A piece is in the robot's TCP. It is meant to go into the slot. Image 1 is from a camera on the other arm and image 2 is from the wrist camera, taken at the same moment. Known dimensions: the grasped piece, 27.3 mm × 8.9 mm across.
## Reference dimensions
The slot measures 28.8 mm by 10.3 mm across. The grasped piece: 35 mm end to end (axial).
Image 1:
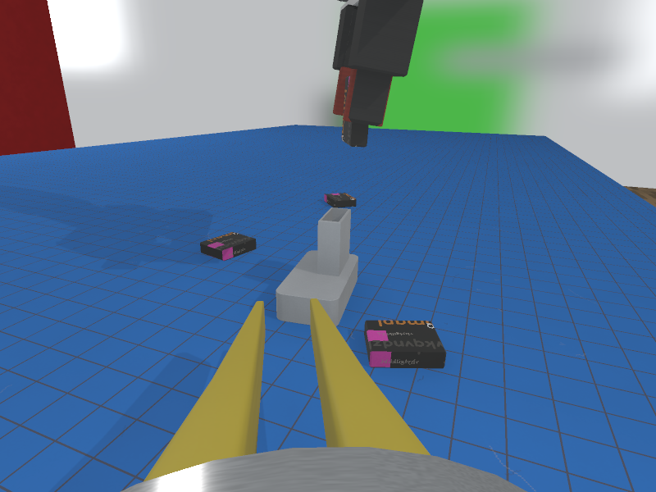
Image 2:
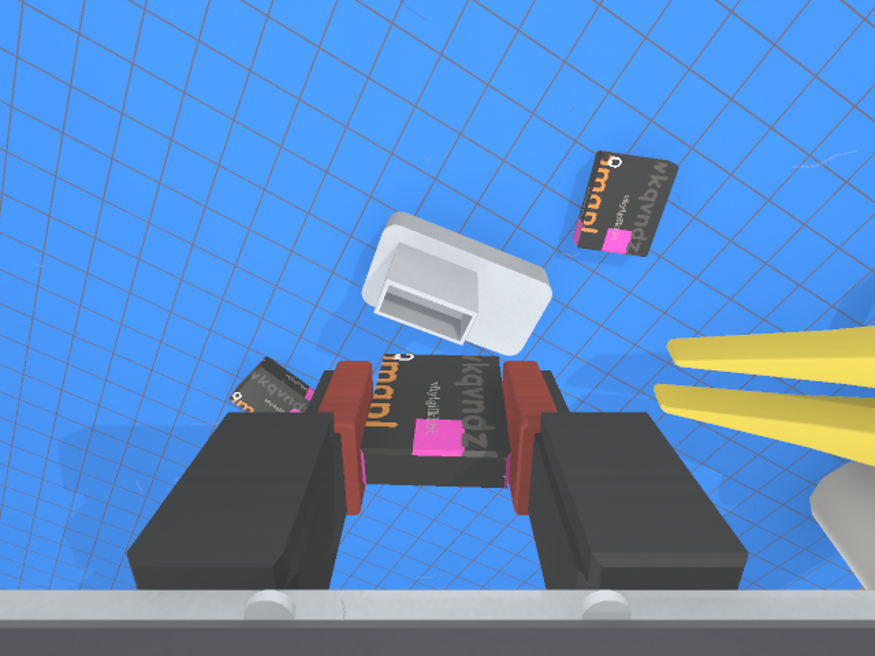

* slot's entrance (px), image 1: [335, 214]
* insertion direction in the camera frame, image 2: [0.05, -0.50, 0.86]
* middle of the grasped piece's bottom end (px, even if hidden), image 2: [441, 368]
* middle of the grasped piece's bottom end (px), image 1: [353, 143]
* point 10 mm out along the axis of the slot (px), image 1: [335, 198]
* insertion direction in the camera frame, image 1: [-0.02, 0.94, 0.34]

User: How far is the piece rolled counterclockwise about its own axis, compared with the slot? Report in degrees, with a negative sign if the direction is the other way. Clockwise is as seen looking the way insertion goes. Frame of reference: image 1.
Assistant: 22
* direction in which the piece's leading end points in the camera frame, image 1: [-0.06, 0.93, 0.35]
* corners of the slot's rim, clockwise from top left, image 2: [389, 284], [472, 316], [460, 341], [378, 311]
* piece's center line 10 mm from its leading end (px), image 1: [354, 125]
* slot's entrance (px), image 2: [425, 313]
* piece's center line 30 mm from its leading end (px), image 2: [435, 453]
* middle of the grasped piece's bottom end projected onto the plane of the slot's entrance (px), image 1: [350, 217]
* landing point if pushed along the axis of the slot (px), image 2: [447, 292]

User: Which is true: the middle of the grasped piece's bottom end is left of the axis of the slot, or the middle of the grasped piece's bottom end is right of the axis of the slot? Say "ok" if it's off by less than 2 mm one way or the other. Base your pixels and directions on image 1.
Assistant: right

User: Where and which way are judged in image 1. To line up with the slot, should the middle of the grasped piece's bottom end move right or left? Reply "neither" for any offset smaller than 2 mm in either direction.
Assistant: left

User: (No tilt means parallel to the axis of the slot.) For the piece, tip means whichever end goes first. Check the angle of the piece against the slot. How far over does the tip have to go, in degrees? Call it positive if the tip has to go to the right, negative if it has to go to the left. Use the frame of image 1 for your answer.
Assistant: +2°

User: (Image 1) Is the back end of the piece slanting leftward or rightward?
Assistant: It slants rightward.

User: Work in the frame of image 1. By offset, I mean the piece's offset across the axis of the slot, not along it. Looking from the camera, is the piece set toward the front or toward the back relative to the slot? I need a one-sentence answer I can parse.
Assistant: It is set toward the front.

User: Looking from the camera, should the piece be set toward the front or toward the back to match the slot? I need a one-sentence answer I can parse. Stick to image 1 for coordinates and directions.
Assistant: It should be set toward the back.
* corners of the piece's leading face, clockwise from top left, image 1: [342, 141], [355, 141], [365, 147], [351, 146]
